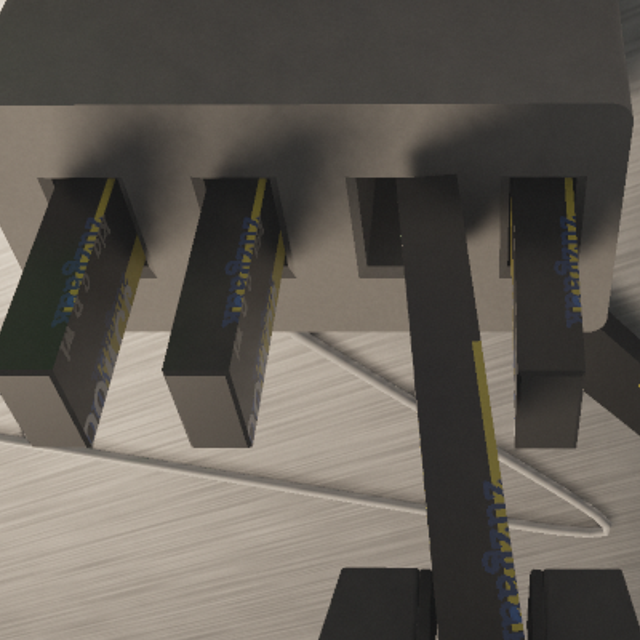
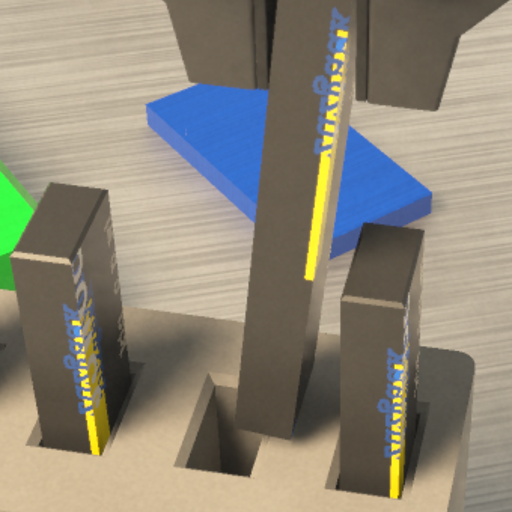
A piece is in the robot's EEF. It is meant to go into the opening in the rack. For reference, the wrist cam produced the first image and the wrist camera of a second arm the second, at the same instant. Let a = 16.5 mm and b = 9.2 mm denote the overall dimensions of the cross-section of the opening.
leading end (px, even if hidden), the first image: (428, 218)
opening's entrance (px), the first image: (393, 230)
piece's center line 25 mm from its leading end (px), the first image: (444, 354)
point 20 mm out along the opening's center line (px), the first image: (384, 334)
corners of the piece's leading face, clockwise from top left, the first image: (399, 178), (452, 174), (455, 255), (406, 259)
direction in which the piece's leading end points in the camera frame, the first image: [-0.10, -0.80, 0.59]
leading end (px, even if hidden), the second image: (274, 397)
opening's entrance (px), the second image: (231, 423)
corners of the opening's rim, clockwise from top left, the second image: (214, 378), (276, 387), (249, 471), (184, 461)
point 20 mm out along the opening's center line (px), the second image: (224, 317)
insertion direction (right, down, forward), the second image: [-0.02, 0.72, 0.69]
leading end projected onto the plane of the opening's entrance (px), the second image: (274, 408)
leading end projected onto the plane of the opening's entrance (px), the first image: (429, 208)
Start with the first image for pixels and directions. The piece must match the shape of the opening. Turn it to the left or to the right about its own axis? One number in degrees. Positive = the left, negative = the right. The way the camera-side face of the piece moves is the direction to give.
0
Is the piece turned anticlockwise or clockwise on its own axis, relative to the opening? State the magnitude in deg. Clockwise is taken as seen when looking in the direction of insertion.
0°
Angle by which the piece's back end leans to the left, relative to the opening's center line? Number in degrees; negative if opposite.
-7
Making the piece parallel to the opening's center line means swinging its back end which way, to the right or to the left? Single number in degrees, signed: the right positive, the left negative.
-7
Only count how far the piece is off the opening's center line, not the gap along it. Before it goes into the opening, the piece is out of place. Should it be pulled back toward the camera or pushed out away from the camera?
Pushed out
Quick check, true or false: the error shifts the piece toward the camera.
True
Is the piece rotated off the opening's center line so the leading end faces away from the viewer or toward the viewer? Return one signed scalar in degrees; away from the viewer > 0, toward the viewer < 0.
+1
